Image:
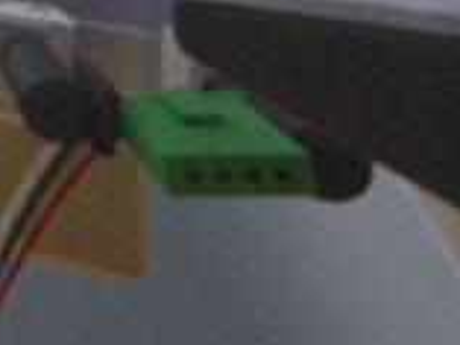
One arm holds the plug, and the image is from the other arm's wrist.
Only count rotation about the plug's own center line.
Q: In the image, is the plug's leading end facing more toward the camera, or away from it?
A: toward
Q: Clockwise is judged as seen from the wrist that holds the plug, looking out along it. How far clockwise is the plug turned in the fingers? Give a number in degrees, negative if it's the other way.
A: +14
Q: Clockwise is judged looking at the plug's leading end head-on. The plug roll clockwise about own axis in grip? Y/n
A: no
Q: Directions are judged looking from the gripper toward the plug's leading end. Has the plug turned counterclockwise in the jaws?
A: no
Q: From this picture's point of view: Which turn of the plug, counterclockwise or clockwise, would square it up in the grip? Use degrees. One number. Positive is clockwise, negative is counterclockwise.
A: +14
